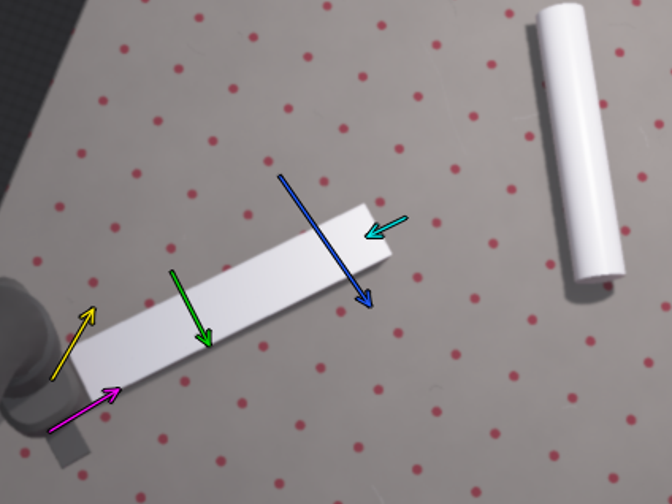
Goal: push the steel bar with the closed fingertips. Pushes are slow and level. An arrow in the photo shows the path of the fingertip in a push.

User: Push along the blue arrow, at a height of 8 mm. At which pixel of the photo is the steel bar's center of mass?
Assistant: (230, 303)

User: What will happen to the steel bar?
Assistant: It slides, and turns clockwise by about 30° (seen from above).
